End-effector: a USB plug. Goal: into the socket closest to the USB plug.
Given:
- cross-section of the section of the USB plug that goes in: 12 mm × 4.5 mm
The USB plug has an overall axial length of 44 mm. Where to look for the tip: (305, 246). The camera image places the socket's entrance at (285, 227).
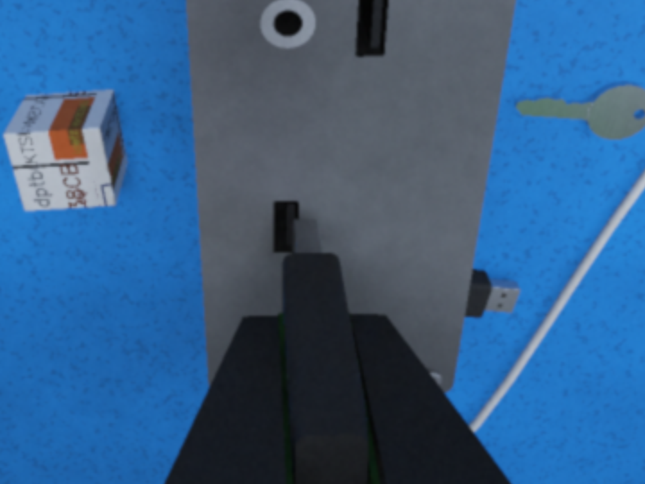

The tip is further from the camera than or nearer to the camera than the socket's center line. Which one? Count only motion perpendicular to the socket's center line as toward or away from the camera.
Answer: further

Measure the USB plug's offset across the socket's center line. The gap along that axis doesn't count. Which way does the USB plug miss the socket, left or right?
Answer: right

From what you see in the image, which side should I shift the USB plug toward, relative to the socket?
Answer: The left

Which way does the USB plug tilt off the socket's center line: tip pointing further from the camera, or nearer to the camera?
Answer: further

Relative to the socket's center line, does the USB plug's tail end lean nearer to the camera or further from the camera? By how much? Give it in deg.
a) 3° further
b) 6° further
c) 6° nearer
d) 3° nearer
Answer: c
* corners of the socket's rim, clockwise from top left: (272, 201), (299, 201), (298, 252), (272, 253)
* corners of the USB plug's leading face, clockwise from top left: (293, 218), (318, 218), (317, 273), (292, 273)
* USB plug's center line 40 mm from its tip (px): (327, 452)
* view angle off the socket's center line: 42°
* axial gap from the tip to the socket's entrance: 3.3 mm
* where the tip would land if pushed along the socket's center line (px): (304, 233)
